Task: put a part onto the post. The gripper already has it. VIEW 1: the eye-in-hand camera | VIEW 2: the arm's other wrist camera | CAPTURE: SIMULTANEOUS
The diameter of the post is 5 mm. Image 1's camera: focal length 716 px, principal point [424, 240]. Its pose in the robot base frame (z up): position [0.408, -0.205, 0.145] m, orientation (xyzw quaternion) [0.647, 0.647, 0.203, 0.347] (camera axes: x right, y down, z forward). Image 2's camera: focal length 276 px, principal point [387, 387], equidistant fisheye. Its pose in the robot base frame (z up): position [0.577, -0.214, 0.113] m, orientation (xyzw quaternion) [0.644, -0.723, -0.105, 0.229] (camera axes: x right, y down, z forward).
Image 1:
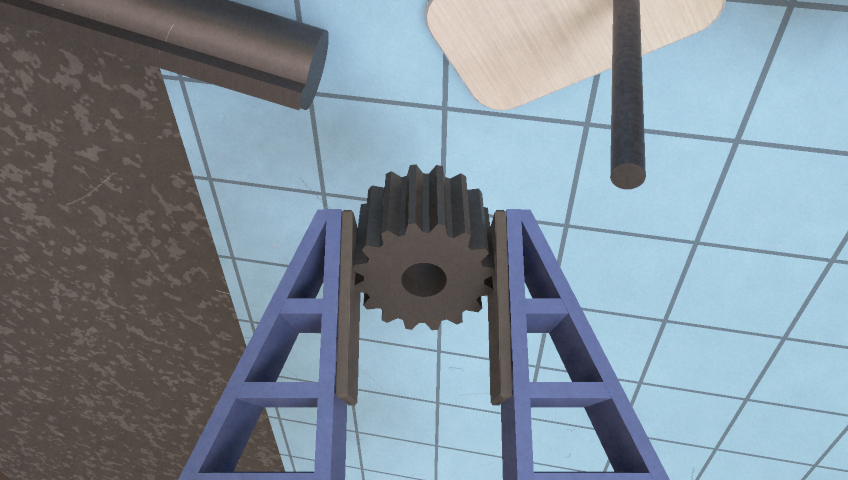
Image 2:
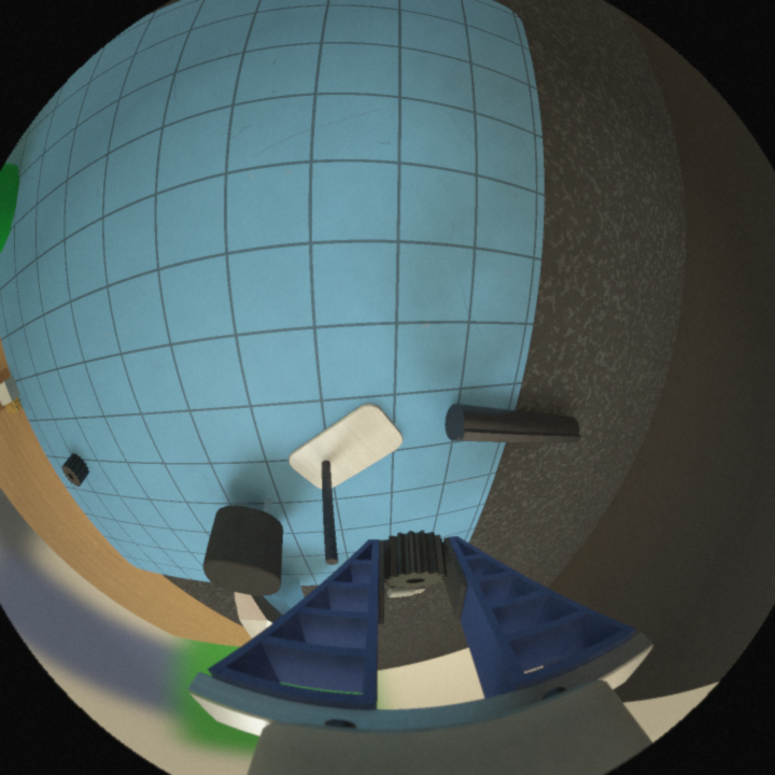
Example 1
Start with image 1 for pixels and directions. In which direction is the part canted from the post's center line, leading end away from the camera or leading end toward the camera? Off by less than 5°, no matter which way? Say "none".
Away

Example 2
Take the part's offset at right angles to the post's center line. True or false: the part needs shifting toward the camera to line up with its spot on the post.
True

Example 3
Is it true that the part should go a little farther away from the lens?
No

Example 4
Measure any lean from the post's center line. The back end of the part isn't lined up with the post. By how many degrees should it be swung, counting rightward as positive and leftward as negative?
-11°

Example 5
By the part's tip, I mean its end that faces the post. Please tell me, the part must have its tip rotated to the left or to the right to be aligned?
To the right.
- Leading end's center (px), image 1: [424, 218]
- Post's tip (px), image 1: [627, 176]
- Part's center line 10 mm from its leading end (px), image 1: [424, 258]
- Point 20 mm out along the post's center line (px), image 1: [628, 278]
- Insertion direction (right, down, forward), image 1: [0.19, -0.71, 0.68]
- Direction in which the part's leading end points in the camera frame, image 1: [0.00, -0.62, 0.78]
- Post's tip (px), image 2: [332, 562]
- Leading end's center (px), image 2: [412, 542]
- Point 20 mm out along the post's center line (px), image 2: [337, 609]
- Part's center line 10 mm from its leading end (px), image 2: [414, 567]
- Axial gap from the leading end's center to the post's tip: 2.6 mm
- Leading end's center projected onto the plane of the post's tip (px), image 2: [411, 536]
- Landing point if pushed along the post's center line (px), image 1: [426, 207]

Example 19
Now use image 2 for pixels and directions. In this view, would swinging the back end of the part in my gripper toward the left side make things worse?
Yes
